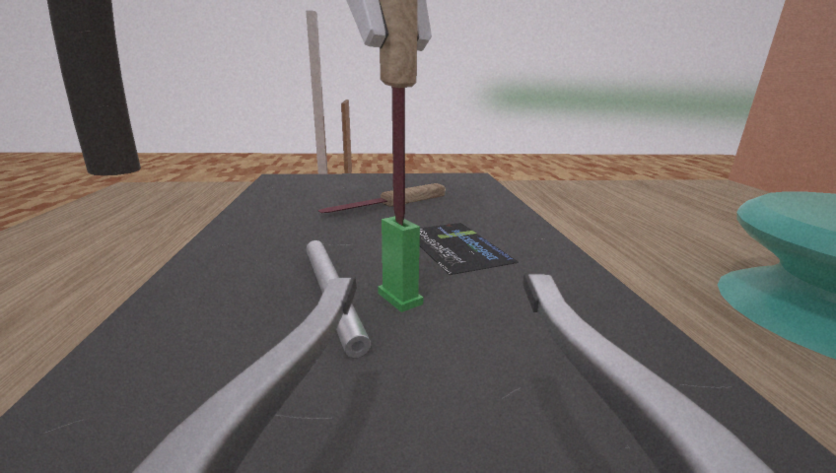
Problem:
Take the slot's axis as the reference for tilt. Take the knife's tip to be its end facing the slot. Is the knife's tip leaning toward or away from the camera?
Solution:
It's leaning away from the camera.
